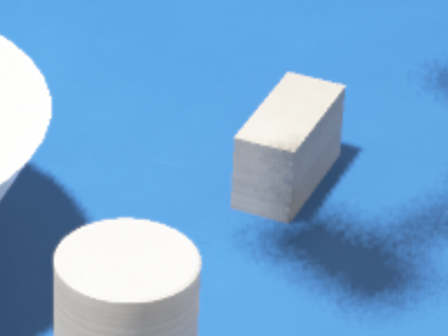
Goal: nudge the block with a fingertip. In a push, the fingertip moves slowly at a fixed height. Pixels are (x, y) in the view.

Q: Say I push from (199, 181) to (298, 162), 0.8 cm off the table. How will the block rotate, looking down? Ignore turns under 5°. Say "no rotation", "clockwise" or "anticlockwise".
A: anticlockwise
